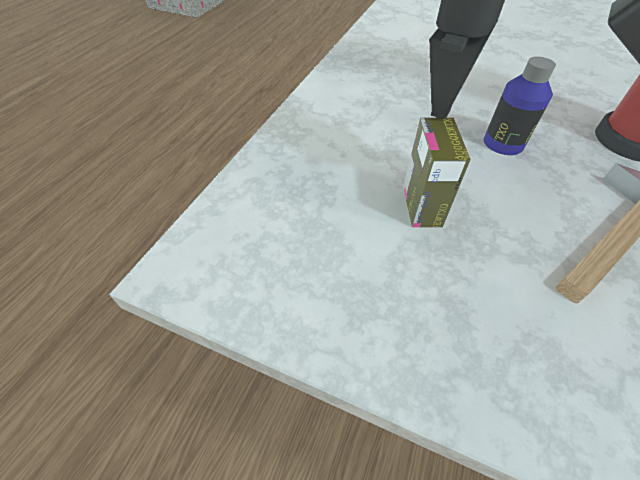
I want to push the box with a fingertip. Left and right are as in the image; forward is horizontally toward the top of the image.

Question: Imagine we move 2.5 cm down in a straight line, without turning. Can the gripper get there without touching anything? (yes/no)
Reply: no
